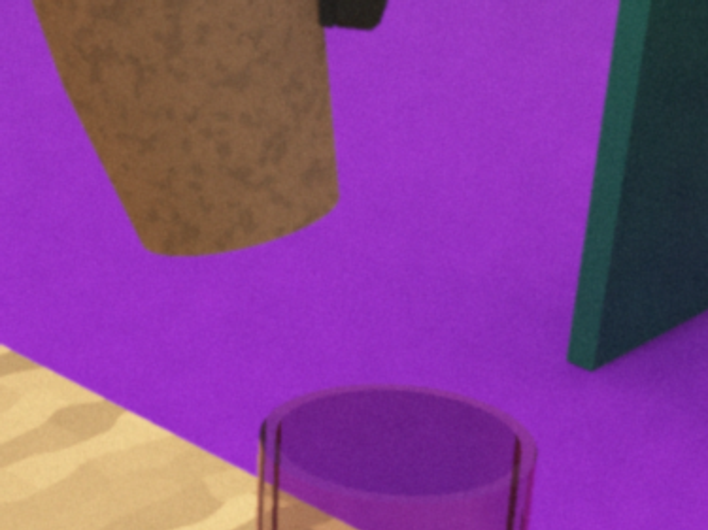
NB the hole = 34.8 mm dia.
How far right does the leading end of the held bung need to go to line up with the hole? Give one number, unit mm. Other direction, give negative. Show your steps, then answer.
Leading end at x=240, y=217, hole at x=399, y=439
Gap along the axis ≈ 30.6 mm
Pushed straight in, it lands at x=234, y=424
Its miss has a component of 165.7 px left
Scale that way ≈ 7.17 px/mm
Offset = 165.7 / 7.17 = 23.1 mm
=> 23.1

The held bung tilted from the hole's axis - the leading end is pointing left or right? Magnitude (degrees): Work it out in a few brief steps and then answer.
Leading end at x=240, y=217
20 mm back along its center line: x=199, y=71
If it were straight, that would be at x=245, y=69
The difference has a component of 45.5 px left
At about 7.98 px/mm, that's 45.5 / 7.98 = 5.7 mm
Its tail end leans asin(5.7 / 20) = 17° that way, so its leading end points right
=> Right, 17°

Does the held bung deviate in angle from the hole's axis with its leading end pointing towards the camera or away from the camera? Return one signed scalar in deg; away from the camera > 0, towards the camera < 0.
0
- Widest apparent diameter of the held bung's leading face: 203 px
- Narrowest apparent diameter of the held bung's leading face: 59 px
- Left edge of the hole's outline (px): x=275, y=433
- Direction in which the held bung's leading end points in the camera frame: [0.17, 0.88, 0.45]
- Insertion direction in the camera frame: [-0.12, 0.90, 0.42]
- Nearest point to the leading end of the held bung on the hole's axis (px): x=415, y=234
